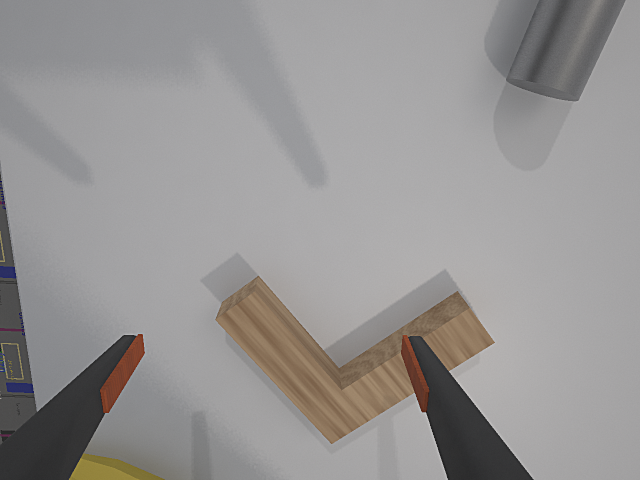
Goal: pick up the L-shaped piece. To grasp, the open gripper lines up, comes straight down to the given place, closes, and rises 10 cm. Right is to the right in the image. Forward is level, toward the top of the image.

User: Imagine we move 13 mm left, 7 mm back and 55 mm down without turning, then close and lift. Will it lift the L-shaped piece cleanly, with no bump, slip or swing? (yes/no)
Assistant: no

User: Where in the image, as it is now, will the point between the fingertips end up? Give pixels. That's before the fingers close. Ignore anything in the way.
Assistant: (254, 292)

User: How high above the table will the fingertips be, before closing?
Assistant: 7 mm
